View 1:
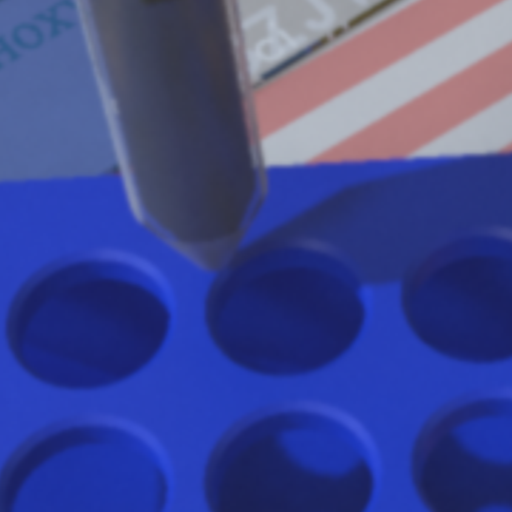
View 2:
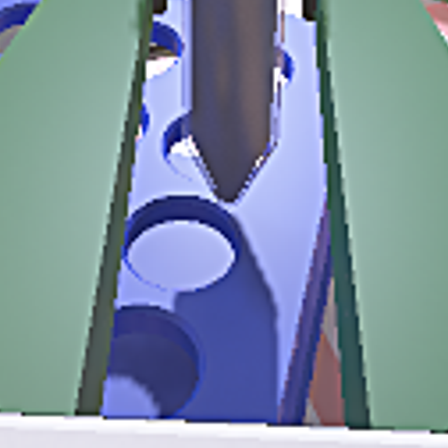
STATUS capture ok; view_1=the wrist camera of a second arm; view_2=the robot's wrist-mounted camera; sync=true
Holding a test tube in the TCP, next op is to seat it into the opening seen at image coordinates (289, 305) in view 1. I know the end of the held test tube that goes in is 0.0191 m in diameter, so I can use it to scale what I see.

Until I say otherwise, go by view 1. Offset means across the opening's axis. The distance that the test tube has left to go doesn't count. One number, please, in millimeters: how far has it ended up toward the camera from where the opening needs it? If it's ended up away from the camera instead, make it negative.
-9 mm

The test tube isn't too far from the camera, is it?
Yes, it is.

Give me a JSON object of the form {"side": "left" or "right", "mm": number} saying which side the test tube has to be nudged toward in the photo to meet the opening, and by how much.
{"side": "right", "mm": 9}

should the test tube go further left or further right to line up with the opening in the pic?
further right

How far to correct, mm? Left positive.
-9 mm
